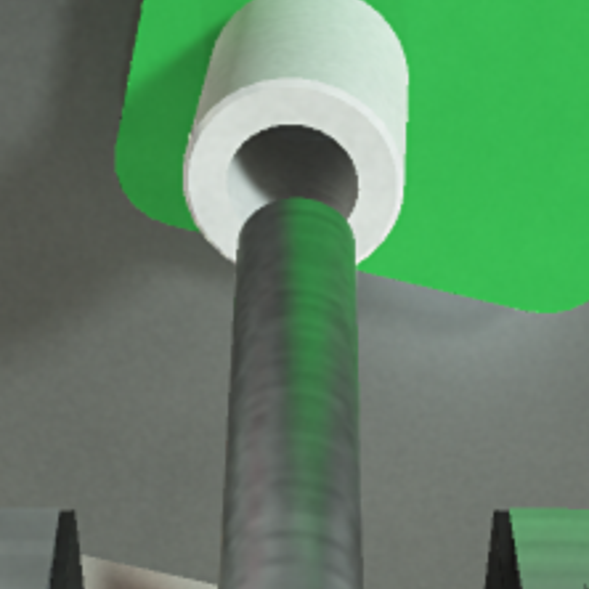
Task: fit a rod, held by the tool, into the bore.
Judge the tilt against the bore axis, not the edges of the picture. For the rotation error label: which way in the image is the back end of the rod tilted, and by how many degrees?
Right, 4°
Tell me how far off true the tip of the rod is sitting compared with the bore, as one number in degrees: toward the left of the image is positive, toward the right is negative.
4°
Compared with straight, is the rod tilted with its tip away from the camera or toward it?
It's tilted with its tip toward the camera.
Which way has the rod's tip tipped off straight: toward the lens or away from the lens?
Toward the lens, by 8°.
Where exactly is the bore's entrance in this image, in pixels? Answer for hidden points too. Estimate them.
[292, 185]
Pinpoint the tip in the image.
[296, 246]
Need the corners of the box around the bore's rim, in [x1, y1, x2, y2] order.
[226, 124, 358, 244]
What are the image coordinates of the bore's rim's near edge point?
[301, 124]
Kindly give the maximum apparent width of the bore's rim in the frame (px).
133 px
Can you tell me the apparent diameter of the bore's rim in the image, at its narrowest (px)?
120 px
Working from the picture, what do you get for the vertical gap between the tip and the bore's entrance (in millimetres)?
7.9 mm
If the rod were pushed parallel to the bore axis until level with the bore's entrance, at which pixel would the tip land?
[304, 186]
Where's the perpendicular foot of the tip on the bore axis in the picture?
[283, 246]
